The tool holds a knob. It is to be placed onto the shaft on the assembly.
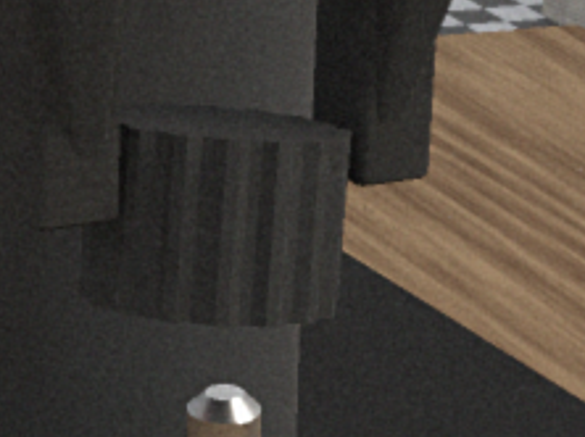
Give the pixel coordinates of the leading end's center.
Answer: [209, 301]
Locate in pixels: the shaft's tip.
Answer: [224, 392]
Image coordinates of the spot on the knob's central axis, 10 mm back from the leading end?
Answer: [216, 203]
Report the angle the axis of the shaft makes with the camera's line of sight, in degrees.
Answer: 66
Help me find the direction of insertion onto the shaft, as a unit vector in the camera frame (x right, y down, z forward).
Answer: [-0.11, 0.92, 0.38]
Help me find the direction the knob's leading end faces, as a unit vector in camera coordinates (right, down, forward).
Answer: [-0.11, 0.98, 0.19]
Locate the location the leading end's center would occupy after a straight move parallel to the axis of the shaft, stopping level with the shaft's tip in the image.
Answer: [206, 392]
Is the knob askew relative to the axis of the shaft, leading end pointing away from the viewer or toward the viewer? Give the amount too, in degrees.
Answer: 11 degrees toward
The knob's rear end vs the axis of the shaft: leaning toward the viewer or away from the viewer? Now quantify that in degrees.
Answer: 11 degrees away
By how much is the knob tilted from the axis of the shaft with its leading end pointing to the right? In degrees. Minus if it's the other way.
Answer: -2
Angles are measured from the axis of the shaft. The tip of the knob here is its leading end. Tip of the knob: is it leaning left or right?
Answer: Left.
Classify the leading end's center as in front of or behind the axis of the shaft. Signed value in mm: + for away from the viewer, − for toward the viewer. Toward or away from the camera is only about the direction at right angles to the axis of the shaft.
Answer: -0.2
